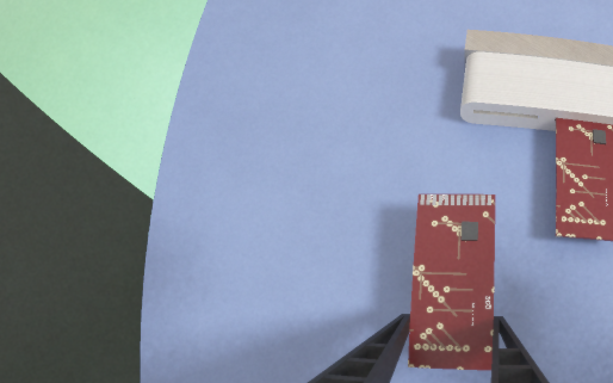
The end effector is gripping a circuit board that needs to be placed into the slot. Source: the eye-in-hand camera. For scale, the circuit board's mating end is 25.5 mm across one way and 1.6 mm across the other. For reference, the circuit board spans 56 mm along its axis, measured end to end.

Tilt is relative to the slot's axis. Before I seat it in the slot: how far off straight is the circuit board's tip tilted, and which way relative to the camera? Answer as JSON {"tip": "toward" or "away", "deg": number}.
{"tip": "toward", "deg": 3}
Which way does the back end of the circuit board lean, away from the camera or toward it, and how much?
Away from the camera, 3 degrees.
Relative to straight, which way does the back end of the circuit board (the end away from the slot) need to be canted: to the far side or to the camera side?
Camera side
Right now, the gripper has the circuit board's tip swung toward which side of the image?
Left
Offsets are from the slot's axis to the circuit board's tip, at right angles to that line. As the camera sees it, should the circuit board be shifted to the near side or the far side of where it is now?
the far side
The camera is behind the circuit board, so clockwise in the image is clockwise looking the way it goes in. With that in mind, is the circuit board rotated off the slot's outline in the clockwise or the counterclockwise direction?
It's rotated off in the counterclockwise direction.
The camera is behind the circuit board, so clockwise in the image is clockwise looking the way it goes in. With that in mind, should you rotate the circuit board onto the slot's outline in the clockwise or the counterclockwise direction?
Rotate it in the clockwise direction.
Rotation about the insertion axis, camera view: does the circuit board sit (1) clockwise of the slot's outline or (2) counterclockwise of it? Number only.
2
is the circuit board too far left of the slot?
yes
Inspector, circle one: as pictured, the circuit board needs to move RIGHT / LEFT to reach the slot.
Right
